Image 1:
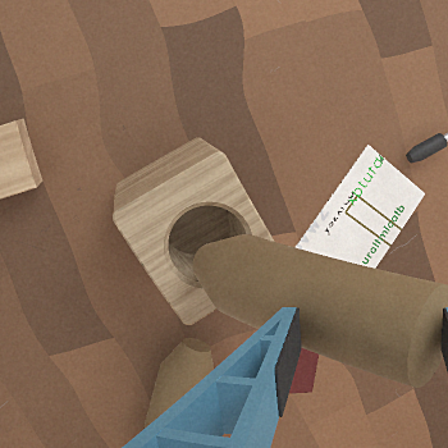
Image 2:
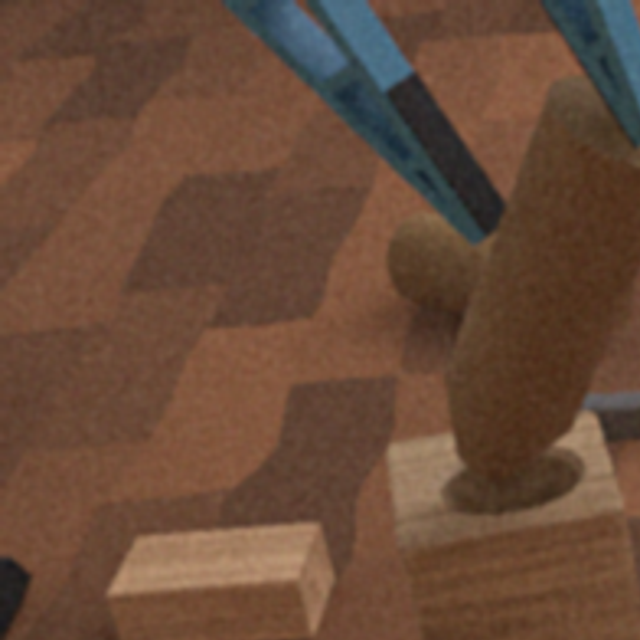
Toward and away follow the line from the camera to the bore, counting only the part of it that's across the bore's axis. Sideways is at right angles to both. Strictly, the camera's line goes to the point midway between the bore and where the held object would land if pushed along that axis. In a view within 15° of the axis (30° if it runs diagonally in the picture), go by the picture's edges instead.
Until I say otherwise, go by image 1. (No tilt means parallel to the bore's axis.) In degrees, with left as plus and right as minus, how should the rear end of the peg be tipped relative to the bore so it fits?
+27.2°
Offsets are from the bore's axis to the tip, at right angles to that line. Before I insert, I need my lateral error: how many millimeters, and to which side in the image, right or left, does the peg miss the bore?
3.7 mm, left
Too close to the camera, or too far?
Too far.
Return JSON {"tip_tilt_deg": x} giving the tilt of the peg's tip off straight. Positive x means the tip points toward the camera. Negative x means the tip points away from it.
{"tip_tilt_deg": 14.5}
